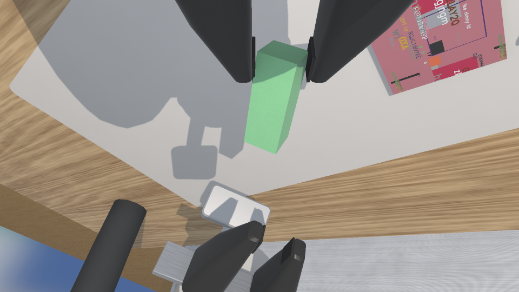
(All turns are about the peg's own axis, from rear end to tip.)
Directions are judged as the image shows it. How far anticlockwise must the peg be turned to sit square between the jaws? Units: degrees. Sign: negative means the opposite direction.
26
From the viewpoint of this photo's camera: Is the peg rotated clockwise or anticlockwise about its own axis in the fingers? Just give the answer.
clockwise
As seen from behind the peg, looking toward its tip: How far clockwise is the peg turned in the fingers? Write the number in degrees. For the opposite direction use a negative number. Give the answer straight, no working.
26
